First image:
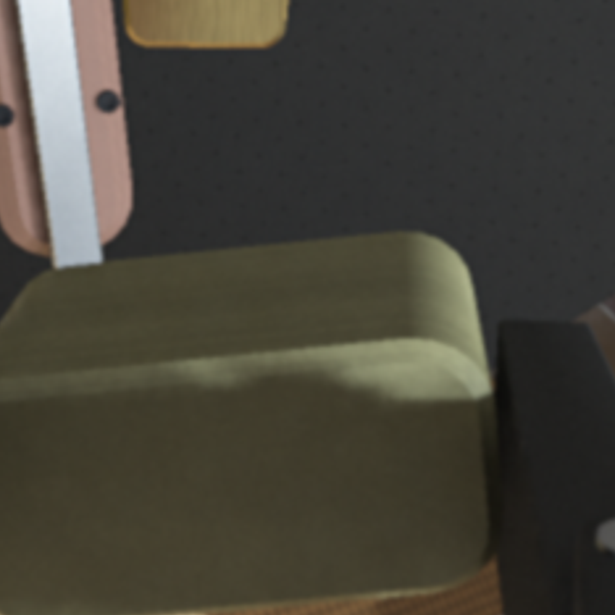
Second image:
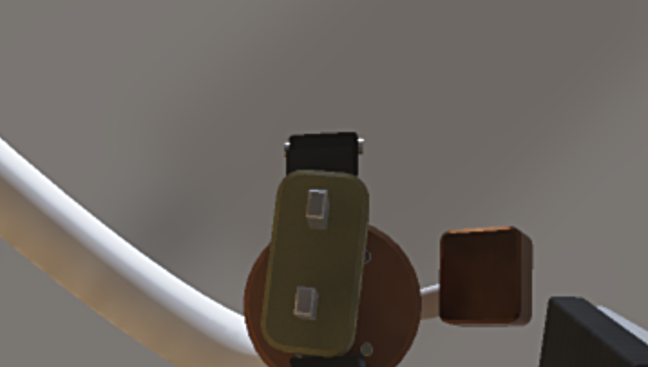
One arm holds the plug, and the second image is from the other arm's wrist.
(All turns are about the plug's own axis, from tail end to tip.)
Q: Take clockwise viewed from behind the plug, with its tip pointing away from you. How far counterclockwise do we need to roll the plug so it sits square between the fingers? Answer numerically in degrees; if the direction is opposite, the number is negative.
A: -8

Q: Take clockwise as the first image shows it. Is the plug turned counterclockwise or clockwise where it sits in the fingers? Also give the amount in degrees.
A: Counterclockwise, 8°
